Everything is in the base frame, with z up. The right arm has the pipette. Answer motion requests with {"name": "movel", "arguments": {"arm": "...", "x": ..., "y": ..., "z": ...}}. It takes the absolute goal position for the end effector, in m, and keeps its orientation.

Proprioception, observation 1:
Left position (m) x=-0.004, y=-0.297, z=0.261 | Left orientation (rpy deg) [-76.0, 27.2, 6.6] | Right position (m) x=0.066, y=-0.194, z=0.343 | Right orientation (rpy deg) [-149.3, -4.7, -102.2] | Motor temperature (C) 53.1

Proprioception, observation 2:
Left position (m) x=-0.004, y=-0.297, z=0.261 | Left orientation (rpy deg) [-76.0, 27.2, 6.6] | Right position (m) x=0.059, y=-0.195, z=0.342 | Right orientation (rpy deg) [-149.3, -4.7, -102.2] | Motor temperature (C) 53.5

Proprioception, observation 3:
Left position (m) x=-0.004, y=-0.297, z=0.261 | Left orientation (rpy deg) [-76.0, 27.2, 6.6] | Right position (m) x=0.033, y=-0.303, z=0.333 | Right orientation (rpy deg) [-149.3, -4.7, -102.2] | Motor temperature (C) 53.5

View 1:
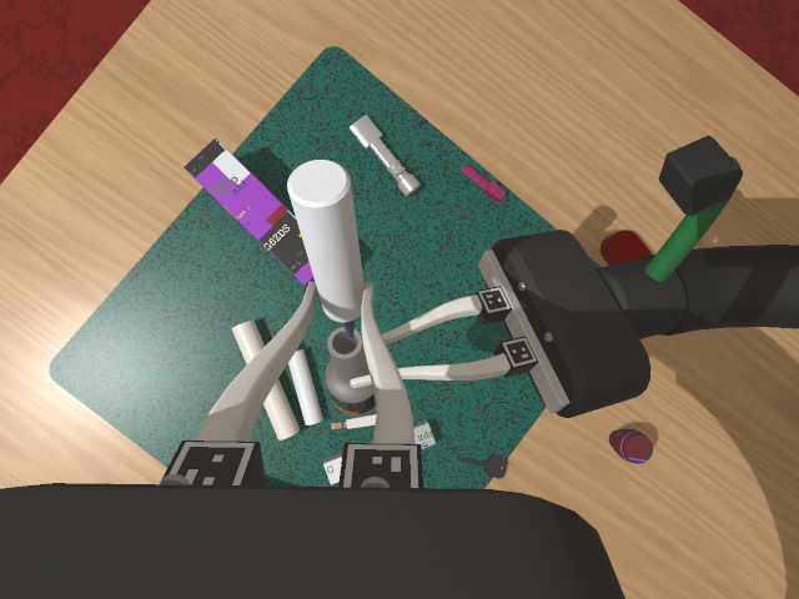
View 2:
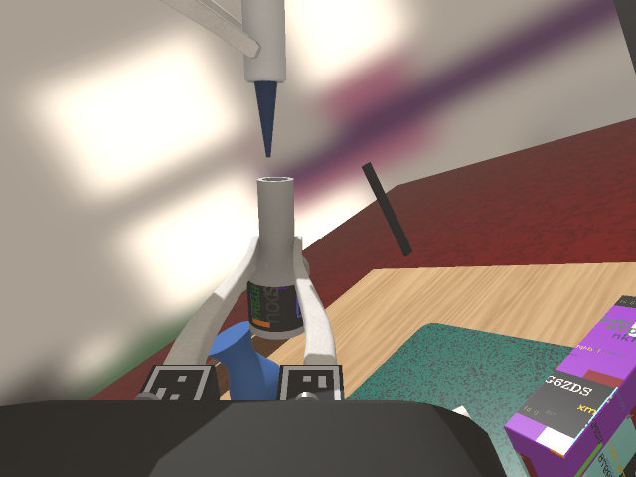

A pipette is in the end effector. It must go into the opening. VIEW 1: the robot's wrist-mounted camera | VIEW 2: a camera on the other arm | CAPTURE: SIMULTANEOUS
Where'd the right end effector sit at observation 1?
x=0.066, y=-0.194, z=0.343
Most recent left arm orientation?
[-76.0, 27.2, 6.6]
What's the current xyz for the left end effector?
x=-0.004, y=-0.297, z=0.261
